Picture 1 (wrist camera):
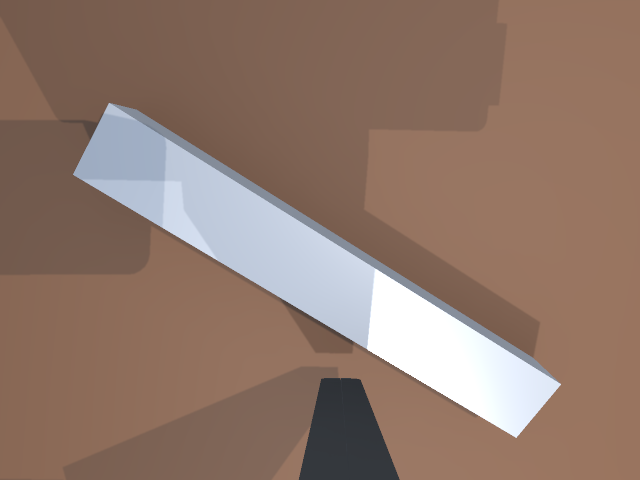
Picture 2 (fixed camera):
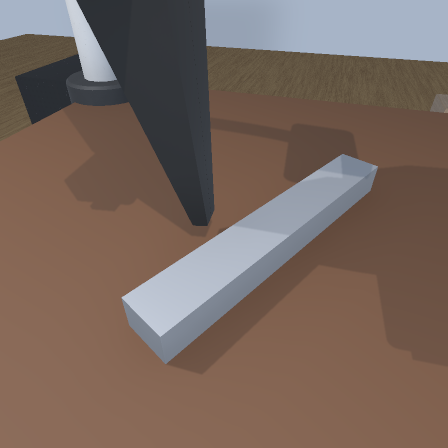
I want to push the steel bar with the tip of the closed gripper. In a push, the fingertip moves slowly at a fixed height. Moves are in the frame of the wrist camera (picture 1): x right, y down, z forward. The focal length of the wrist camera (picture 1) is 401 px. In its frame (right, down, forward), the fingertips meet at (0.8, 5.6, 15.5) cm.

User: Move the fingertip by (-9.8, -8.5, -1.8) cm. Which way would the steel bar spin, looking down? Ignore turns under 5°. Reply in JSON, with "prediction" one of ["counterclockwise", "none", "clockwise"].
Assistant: {"prediction": "none"}

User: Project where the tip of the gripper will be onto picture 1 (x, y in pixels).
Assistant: (54, 153)
